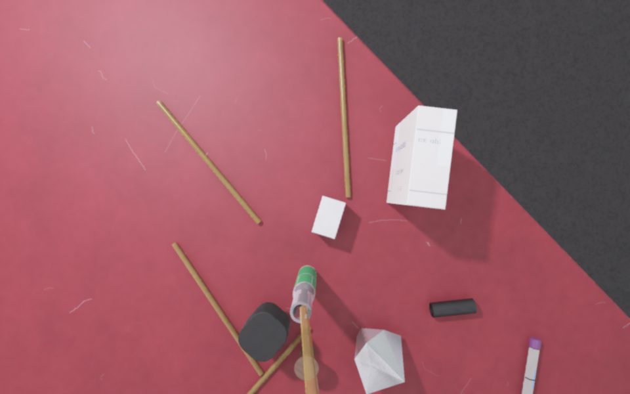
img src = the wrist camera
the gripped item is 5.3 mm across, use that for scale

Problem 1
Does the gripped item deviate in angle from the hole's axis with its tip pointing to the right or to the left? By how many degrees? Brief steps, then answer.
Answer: Tip at [303, 308]
50 mm back along its center line: [307, 343]
If it were straight, that would be at [298, 340]
The difference has a component of 8.9 px to the right
At about 1.9 px/mm, that's 8.9 / 1.9 = 4.7 mm
Its tail end leans asin(4.7 / 50) = 5° that way, so its tip points to the left
Answer: 5 degrees left
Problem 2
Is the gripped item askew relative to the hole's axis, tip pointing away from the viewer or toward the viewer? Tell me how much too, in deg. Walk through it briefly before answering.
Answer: If it were straight, the gripped item would be seen about 19° from end-on
It's seen about 20° from end-on
Its tail end leans 20 - 19 = 1° away from the viewer, so its tip points toward the viewer
Answer: 1 degree toward
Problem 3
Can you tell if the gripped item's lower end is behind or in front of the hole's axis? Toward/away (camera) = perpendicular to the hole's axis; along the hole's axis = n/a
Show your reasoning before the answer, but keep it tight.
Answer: Tip at [303, 308], hole at [300, 312]
Gap along the axis ≈ 1.3 mm
Pushed straight in, it lands at [303, 308]
Its miss has a component of 4.7 px toward the viewer
Scale that way ≈ 1.47 px/mm
Offset = 4.7 / 1.47 = 3.2 mm
Answer: In front
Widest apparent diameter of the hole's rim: 16 px
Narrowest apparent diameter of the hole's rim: 16 px
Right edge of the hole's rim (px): [308, 313]
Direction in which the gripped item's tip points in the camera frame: [-0.07, -0.04, 1.00]
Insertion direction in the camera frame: [0.02, -0.01, 1.00]
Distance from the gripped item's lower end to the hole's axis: 3.5 mm
